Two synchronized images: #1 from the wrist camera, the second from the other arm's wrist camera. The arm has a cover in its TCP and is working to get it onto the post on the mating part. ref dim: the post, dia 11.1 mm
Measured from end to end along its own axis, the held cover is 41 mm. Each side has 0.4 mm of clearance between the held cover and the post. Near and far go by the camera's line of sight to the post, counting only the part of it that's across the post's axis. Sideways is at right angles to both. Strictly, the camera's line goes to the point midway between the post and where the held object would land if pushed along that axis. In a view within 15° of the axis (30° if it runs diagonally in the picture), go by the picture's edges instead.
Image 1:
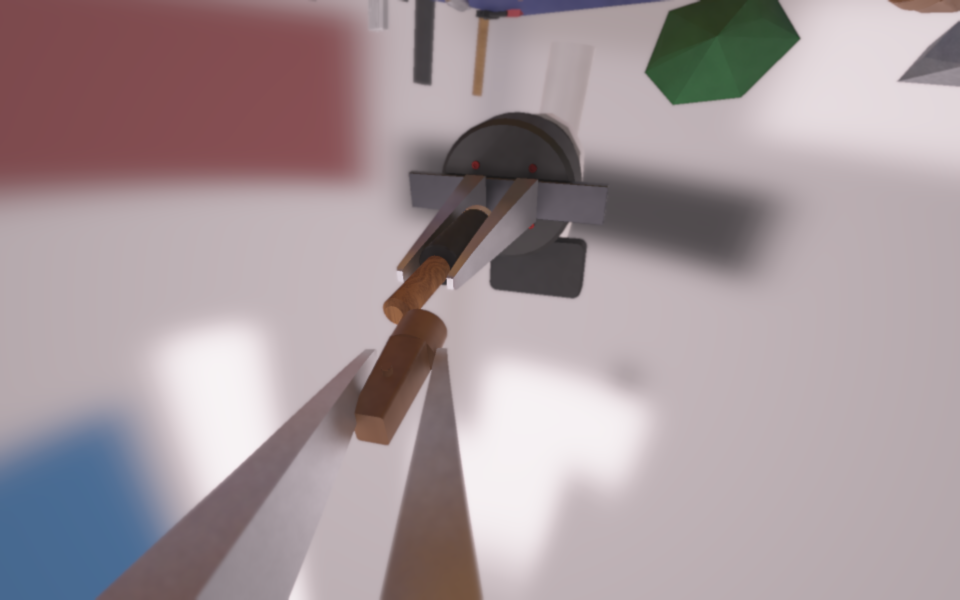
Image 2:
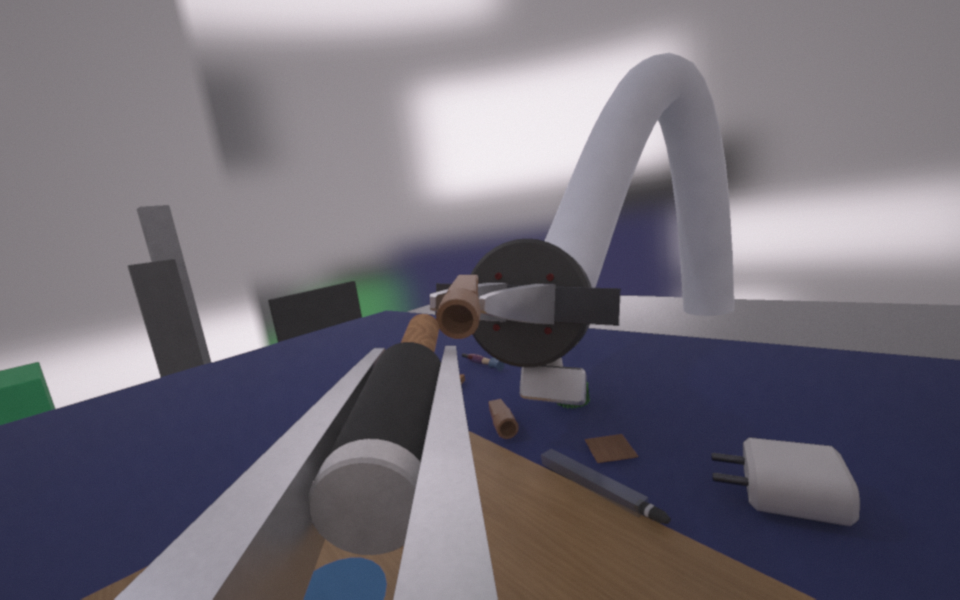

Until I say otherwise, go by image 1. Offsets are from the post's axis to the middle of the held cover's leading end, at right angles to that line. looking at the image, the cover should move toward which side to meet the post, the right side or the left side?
the left side
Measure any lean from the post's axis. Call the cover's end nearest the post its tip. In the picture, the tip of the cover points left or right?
left
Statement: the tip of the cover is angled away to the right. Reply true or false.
false
